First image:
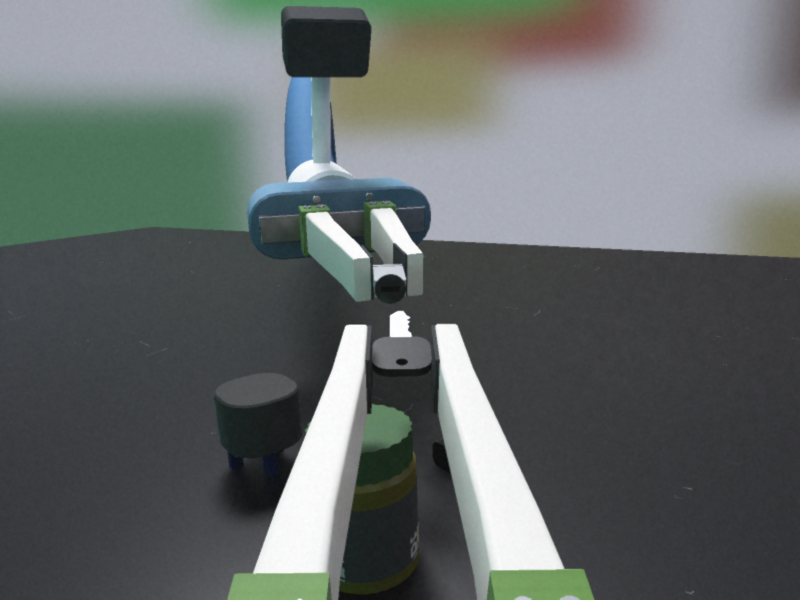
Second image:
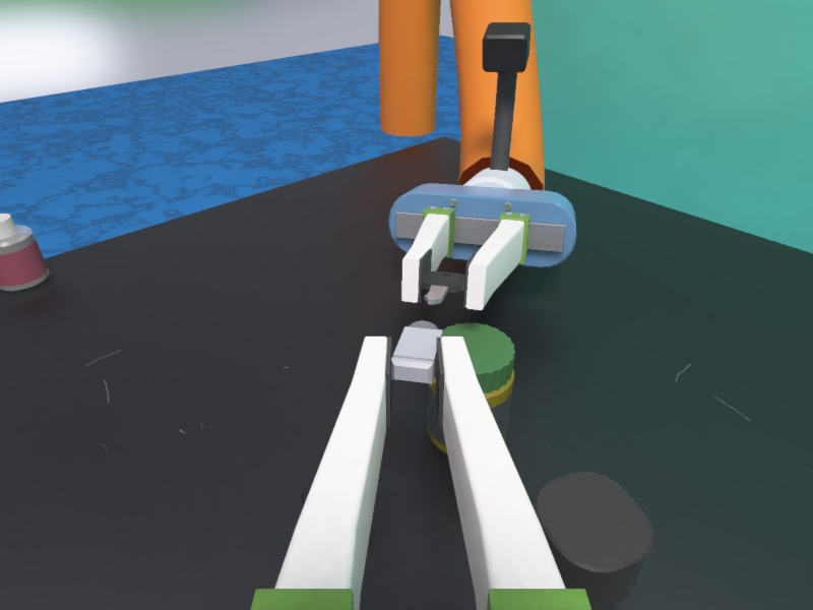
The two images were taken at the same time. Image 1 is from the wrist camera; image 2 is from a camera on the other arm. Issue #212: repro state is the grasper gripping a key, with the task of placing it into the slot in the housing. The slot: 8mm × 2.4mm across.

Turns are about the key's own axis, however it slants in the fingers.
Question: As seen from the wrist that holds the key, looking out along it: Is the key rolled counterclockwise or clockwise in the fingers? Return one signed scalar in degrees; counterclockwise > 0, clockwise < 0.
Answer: 0.0
